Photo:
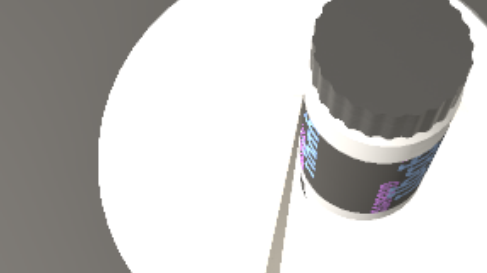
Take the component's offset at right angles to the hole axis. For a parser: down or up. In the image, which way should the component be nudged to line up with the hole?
down

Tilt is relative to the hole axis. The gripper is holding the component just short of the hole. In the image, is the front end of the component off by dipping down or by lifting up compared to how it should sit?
down

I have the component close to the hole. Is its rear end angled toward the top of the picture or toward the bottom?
Top

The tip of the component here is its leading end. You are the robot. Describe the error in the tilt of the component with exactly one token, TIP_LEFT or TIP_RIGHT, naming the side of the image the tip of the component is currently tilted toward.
TIP_LEFT

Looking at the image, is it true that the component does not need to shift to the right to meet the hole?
No
